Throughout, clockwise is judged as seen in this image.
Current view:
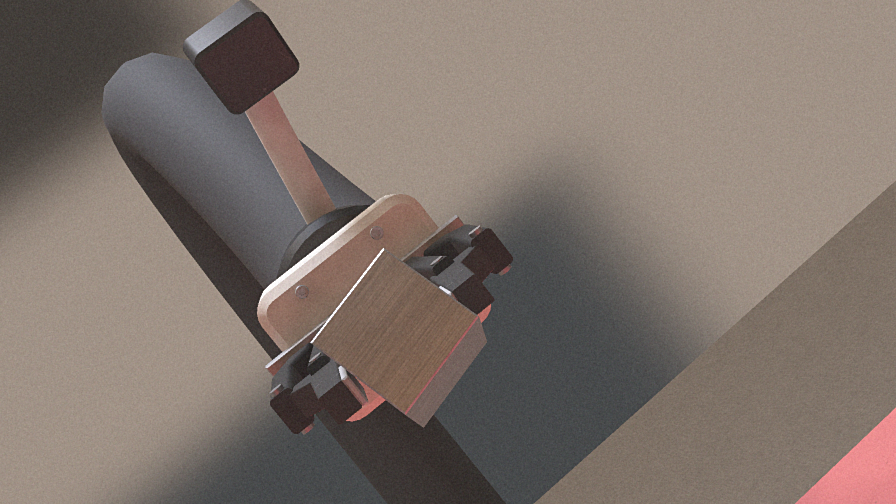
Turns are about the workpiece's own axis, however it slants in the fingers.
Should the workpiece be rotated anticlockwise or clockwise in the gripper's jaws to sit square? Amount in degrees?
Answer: Clockwise, 15 deg
